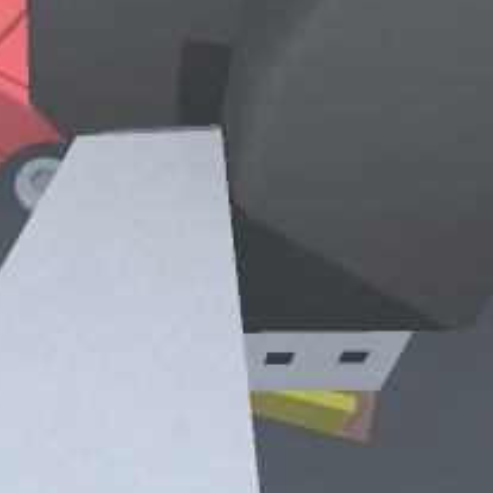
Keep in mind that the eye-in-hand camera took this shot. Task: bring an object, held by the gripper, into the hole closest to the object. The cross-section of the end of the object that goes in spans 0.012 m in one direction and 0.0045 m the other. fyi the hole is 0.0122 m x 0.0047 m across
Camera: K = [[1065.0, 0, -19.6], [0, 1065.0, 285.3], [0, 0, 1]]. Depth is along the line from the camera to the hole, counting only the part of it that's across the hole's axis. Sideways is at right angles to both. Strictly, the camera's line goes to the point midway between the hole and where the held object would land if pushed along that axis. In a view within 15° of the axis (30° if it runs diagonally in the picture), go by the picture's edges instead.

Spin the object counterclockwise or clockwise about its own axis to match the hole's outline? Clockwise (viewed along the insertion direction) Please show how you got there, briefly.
Across its tip, its midline runs from [219, 367] to [375, 365]
Matched to the hole, that would run from [220, 347] to [376, 385]
So it's rolled about 17° counterclockwise
=> Clockwise
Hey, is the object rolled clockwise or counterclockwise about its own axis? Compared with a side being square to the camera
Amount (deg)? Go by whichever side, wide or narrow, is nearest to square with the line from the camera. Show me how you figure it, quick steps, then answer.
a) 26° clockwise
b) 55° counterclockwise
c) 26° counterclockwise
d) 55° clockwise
Across its tip, its midline runs from [219, 367] to [375, 365]
Square to the camera, that would run from [224, 337] to [373, 396]
So it's rolled about 26° counterclockwise
=> c
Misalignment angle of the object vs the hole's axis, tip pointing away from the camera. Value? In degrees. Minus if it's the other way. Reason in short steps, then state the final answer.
Tip at [297, 366]
30 mm back along its center line: [400, 112]
If it were straight, that would be at [391, 172]
The difference has a component of 62.1 px farther from the camera
At about 15.99 px/mm, that's 62.1 / 15.99 = 3.9 mm
Its rear end leans asin(3.9 / 30) = 7° that way, so its tip points closer to the camera
=> -7
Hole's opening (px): [297, 397]
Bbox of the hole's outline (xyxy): [219, 354, 376, 442]
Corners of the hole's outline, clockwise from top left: [231, 354], [376, 390], [367, 442], [219, 404]
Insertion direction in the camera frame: [0.10, 0.41, 0.91]
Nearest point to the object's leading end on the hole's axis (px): [313, 366]
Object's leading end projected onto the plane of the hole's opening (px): [282, 396]
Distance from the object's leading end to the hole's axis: 1.2 mm
